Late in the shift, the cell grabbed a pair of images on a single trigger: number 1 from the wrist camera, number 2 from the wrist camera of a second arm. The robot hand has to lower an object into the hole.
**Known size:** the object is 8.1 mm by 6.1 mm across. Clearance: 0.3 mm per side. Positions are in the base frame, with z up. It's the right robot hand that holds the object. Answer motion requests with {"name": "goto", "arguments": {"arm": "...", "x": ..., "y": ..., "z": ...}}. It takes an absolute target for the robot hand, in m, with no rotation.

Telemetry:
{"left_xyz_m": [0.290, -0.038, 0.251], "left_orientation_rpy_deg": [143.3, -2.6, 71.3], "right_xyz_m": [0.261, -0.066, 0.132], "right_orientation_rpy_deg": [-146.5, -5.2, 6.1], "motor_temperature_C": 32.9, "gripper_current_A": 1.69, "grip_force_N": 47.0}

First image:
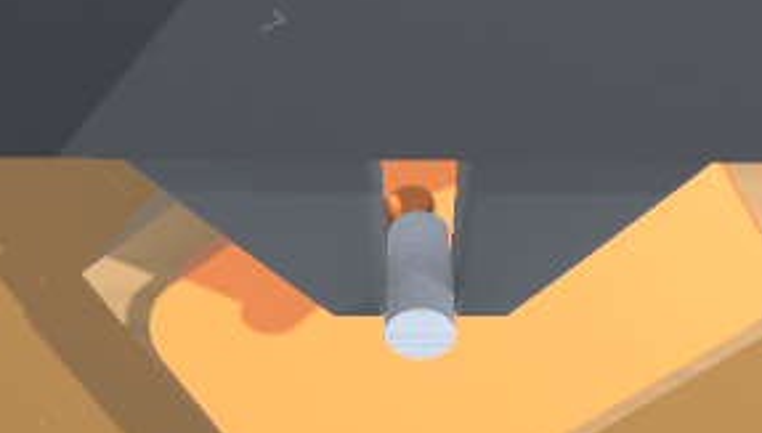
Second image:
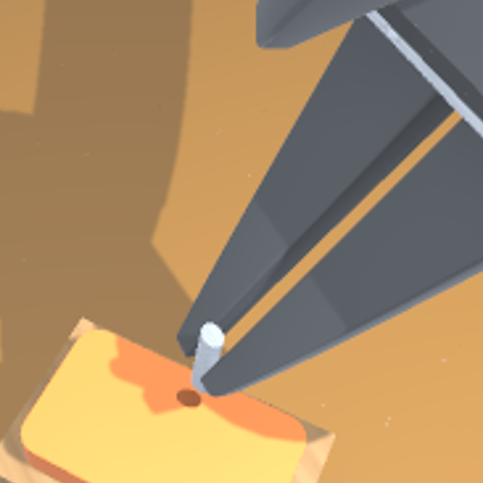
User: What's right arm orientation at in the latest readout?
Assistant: [-146.5, -5.2, 6.1]
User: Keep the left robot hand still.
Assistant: {"name": "goto", "arguments": {"arm": "left", "x": 0.290, "y": -0.038, "z": 0.251}}
